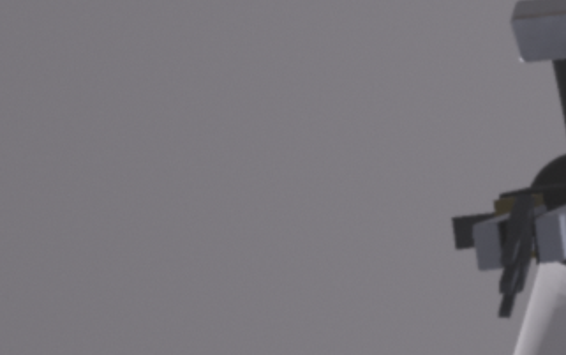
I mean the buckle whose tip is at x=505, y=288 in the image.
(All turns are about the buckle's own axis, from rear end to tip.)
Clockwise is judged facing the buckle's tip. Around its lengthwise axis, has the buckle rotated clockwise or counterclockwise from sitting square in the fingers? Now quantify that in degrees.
14° clockwise

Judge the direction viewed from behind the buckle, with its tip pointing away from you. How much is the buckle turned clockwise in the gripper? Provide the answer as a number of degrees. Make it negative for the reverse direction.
-14

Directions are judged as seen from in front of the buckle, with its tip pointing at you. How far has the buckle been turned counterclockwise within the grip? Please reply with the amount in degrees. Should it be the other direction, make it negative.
-14
